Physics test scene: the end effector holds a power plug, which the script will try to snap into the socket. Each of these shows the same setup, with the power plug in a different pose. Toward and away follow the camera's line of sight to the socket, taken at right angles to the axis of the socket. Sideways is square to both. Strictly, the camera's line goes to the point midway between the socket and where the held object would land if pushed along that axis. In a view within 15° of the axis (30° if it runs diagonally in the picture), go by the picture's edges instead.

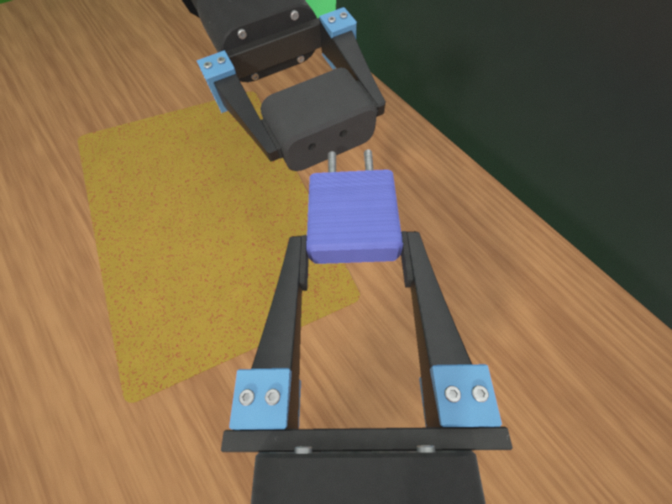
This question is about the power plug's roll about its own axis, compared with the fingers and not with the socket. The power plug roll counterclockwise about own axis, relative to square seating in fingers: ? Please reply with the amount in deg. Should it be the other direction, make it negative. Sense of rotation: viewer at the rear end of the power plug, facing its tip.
0
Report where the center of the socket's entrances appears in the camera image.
(327,140)
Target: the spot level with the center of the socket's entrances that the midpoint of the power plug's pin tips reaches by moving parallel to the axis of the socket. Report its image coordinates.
(338,135)

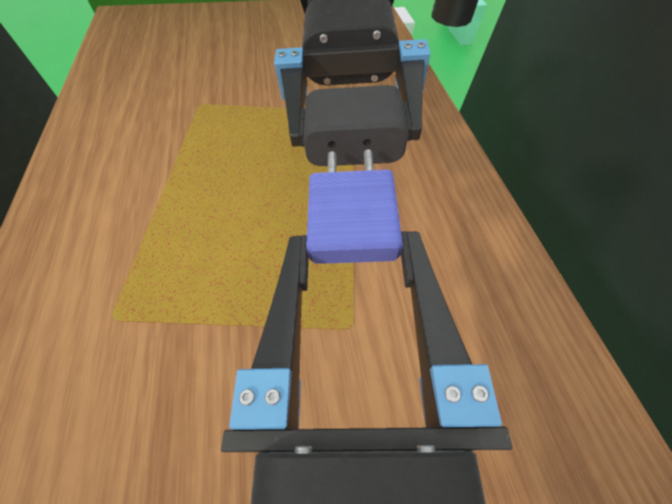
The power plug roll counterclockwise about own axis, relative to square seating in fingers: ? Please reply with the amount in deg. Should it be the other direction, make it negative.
0
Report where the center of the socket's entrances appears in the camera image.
(349,143)
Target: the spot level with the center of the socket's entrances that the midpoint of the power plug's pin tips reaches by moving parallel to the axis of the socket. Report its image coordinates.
(349,143)
